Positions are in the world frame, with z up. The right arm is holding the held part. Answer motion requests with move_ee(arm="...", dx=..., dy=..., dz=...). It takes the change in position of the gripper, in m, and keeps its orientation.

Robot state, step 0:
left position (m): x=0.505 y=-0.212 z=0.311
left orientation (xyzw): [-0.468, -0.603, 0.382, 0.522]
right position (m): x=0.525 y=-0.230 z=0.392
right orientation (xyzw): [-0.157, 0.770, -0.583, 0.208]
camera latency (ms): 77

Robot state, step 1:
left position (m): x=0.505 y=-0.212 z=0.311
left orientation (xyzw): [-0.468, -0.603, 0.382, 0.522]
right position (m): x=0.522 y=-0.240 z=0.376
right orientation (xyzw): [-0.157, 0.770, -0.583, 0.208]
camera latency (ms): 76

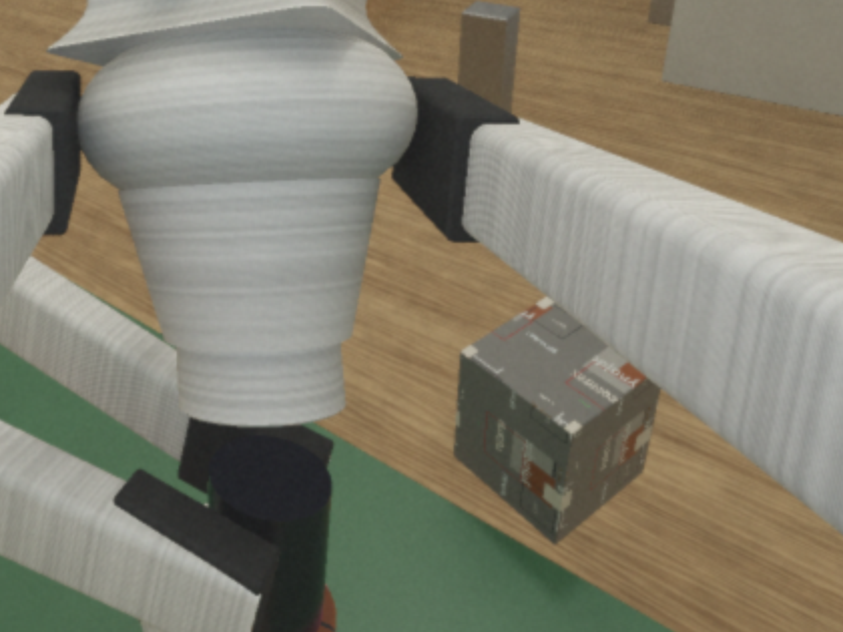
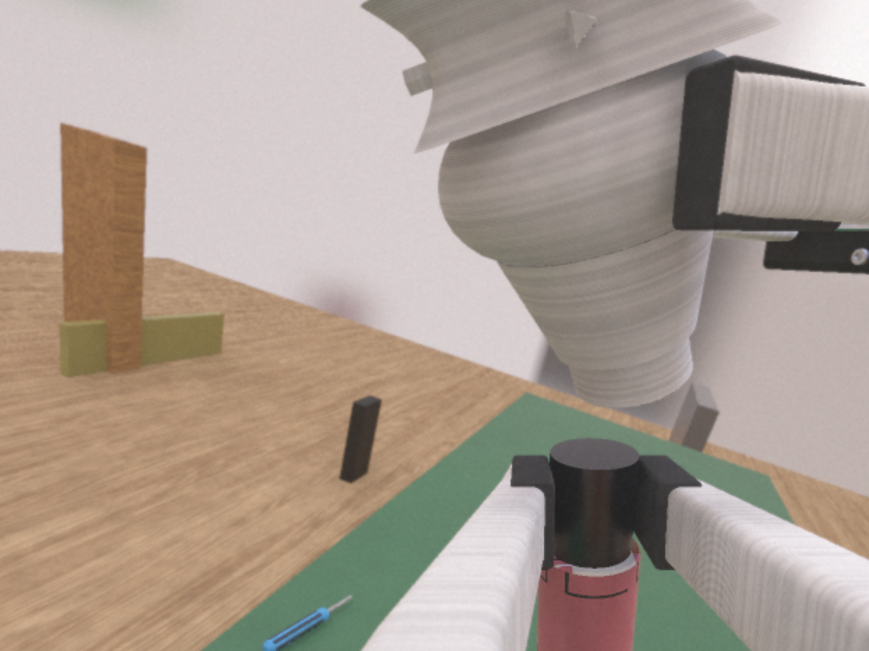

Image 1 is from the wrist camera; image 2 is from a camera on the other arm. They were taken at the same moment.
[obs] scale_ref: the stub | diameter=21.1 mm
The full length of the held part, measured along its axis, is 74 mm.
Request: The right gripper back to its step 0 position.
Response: move_ee(arm="right", dx=0.003, dy=0.010, dz=0.016)
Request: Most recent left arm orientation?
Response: [-0.468, -0.603, 0.382, 0.522]
